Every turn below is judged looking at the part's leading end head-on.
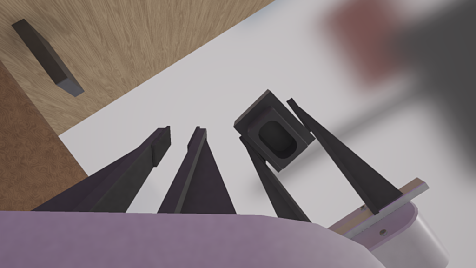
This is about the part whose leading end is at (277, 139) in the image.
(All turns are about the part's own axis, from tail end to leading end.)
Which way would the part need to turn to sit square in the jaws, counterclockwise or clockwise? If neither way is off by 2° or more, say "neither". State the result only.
clockwise
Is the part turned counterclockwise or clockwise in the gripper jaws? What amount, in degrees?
counterclockwise, 6.7°
